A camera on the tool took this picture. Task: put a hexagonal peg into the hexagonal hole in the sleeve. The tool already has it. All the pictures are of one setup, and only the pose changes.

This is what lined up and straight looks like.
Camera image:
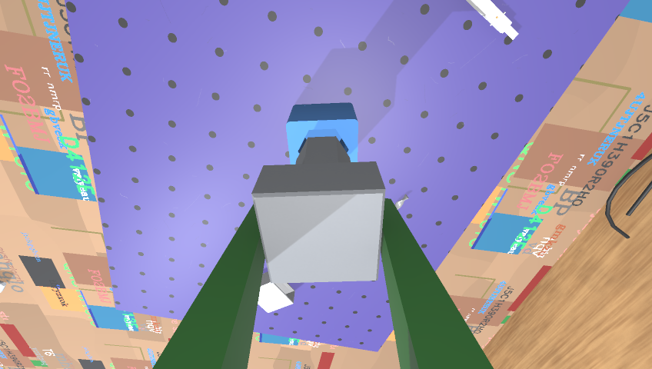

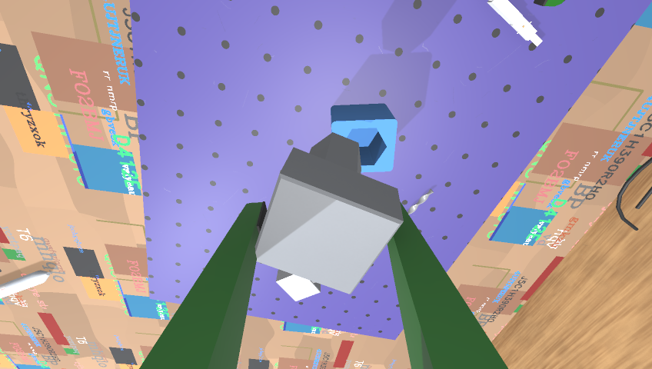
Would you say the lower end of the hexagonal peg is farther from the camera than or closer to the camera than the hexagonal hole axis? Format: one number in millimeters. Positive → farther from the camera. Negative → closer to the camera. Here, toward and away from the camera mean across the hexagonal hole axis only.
-10.3

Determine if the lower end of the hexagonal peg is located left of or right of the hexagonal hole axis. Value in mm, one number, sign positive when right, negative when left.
-17.7

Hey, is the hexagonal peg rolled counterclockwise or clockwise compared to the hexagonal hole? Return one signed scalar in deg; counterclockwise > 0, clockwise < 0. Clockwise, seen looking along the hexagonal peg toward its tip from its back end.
-23.3

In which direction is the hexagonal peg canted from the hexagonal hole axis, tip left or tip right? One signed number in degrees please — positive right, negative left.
6.9
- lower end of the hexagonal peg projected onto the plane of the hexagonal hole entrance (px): (335, 139)
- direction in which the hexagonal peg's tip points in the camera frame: [0.12, -0.53, 0.84]
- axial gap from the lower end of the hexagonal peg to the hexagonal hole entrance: 27.6 mm

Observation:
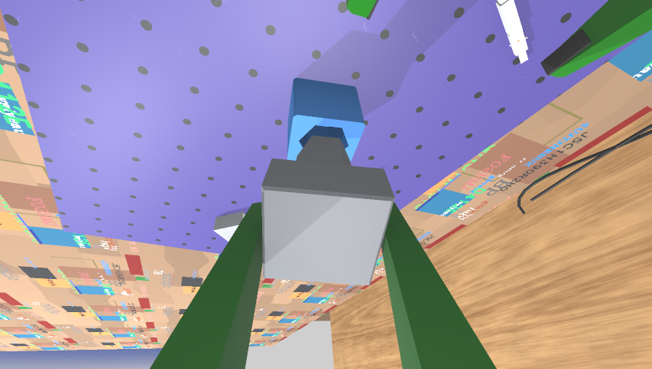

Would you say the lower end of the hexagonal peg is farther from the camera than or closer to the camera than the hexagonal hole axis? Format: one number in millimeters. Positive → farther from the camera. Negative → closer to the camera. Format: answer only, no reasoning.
-1.7

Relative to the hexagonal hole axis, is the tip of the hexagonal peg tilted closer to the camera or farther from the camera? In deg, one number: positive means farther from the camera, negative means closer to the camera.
21.7

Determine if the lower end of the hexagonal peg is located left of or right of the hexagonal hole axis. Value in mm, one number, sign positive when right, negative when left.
-1.1

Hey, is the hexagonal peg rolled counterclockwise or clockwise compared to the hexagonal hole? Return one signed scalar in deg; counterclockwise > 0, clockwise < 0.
5.1

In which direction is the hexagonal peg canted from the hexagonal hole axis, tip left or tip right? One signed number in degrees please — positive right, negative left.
2.5
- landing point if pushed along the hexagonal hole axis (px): (322, 141)
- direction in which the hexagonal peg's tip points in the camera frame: [0.00, -0.52, 0.86]
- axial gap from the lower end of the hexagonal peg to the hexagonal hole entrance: 14.0 mm

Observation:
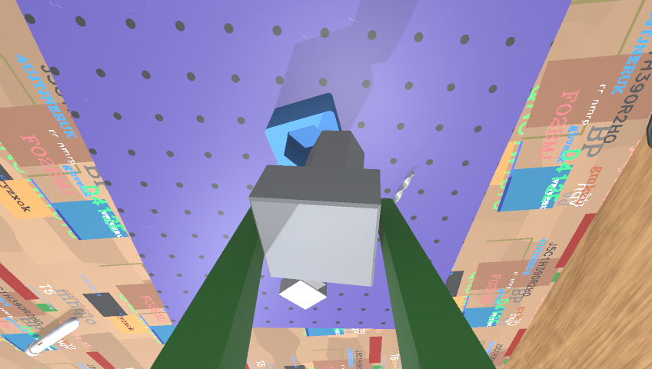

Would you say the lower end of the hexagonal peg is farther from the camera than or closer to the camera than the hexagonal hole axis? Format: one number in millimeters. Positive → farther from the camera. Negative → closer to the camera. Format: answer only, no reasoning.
-3.5

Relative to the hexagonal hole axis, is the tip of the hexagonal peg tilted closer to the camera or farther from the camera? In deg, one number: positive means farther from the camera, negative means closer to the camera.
-3.2

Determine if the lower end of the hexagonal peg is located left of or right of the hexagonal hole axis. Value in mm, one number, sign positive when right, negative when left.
17.5

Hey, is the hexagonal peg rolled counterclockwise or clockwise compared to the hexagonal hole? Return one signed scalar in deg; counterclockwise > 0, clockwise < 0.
-13.8

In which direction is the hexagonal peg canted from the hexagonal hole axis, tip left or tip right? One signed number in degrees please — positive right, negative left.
8.7
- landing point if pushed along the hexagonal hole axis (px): (336, 143)
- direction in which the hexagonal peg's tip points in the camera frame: [0.14, -0.59, 0.79]
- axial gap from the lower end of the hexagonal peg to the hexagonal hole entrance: 11.0 mm

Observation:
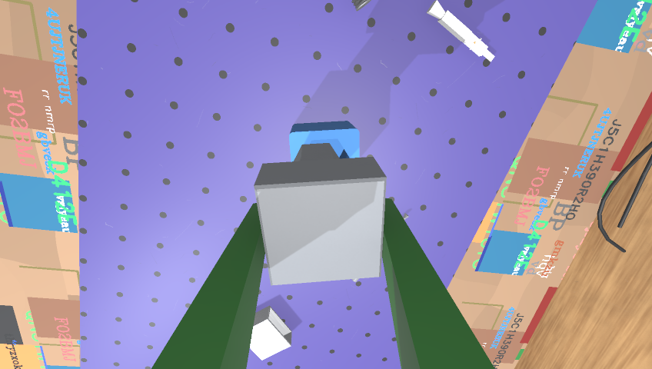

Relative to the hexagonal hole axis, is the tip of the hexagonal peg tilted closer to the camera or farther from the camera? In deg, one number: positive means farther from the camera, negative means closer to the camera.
-5.1

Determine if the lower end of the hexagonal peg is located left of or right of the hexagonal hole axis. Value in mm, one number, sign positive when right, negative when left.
-5.7

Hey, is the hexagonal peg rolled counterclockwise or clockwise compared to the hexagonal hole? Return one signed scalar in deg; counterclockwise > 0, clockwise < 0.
0.0
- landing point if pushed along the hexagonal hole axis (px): (316, 161)
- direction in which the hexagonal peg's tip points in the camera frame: [-0.07, -0.43, 0.90]
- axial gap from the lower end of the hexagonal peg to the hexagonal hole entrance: 8.6 mm

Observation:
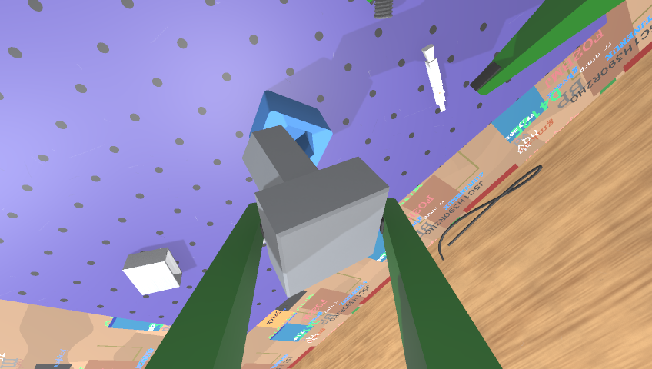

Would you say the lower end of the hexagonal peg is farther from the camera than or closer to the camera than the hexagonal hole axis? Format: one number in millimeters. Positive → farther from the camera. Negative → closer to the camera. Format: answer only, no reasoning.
-14.2

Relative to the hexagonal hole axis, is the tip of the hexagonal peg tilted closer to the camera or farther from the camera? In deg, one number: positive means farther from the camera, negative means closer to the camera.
-8.4

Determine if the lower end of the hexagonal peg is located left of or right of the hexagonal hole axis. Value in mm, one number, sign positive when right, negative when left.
-13.1

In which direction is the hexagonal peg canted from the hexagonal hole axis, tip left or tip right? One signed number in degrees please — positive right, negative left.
-13.8
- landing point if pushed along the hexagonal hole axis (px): (266, 133)
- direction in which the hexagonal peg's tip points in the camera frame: [-0.49, -0.61, 0.62]
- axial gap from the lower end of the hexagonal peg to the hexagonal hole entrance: 19.8 mm

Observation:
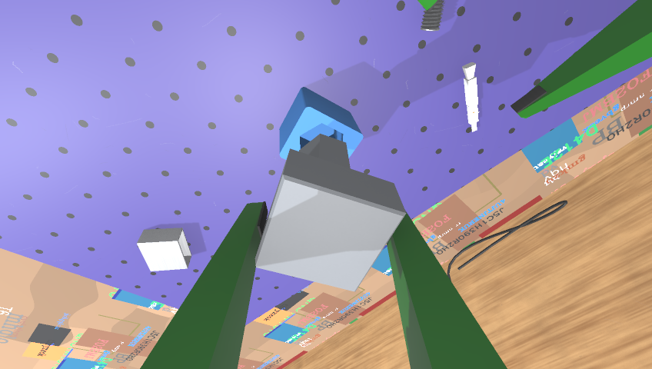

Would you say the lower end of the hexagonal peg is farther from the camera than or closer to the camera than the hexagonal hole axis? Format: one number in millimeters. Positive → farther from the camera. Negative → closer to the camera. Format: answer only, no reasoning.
-2.1

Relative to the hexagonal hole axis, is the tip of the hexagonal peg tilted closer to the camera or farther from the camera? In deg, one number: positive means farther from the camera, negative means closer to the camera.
7.4

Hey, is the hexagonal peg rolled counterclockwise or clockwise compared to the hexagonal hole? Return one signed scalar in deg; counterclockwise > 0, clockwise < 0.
10.5

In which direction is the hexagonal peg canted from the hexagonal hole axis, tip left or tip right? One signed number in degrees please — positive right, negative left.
6.6
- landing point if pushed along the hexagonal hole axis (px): (320, 143)
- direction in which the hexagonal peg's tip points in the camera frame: [0.00, -0.52, 0.86]
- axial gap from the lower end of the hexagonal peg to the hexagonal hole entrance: 18.5 mm

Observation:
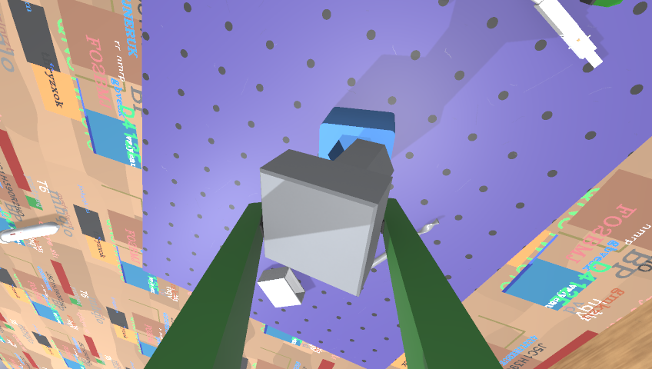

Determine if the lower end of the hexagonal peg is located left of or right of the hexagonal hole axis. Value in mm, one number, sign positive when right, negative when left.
8.6

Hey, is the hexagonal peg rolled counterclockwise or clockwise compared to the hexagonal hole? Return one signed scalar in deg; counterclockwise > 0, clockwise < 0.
-1.6

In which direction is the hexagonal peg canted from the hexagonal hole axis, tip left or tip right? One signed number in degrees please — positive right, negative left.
12.7
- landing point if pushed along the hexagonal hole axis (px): (368, 160)
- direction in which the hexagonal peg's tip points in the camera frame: [0.42, -0.44, 0.79]
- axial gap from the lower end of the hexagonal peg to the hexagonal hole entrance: 4.4 mm
